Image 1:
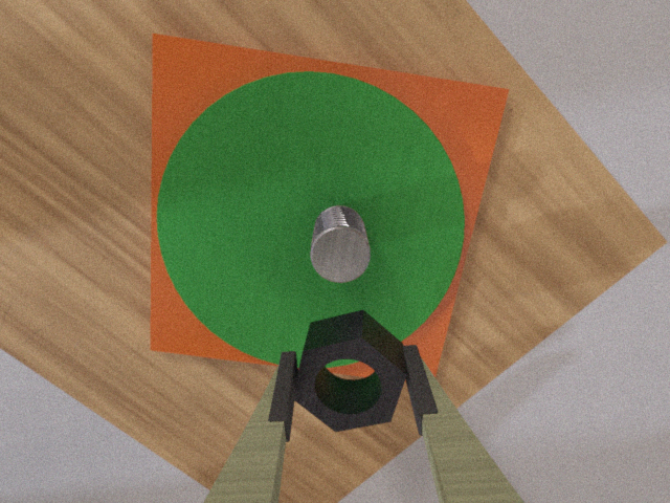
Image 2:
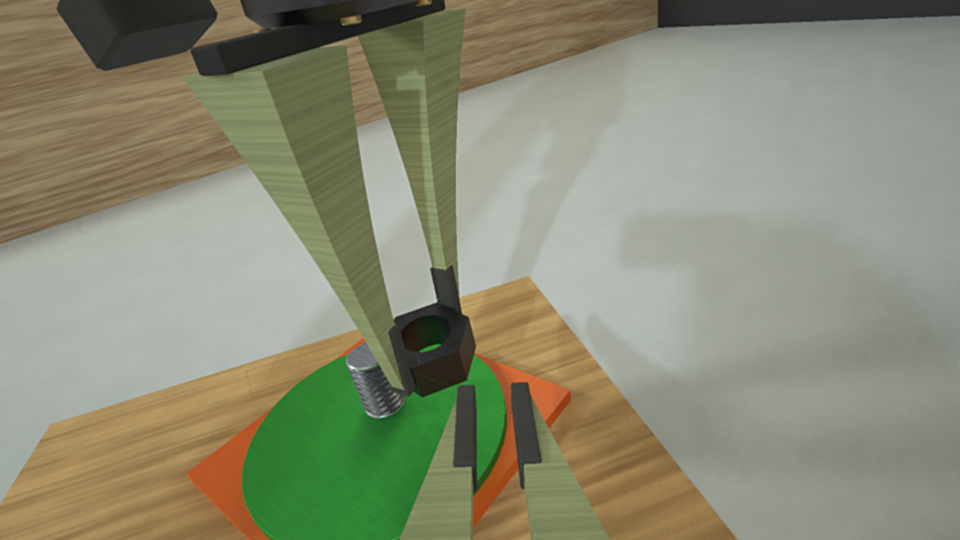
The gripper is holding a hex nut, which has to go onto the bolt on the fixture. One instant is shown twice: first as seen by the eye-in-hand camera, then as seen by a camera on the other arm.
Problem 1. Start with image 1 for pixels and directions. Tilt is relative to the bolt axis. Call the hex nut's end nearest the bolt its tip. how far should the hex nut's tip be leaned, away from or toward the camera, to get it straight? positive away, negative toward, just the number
+3°
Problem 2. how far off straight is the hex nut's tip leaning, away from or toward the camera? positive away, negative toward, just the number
-3°
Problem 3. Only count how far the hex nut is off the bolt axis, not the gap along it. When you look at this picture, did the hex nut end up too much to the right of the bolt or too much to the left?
right
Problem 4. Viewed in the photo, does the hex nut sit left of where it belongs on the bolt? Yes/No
No
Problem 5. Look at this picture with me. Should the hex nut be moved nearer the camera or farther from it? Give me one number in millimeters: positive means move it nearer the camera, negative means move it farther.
+35.5 mm
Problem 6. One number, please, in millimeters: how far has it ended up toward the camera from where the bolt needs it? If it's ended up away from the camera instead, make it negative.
-35.5 mm
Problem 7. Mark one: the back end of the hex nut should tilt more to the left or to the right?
right
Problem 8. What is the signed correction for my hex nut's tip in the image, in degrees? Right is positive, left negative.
-5°
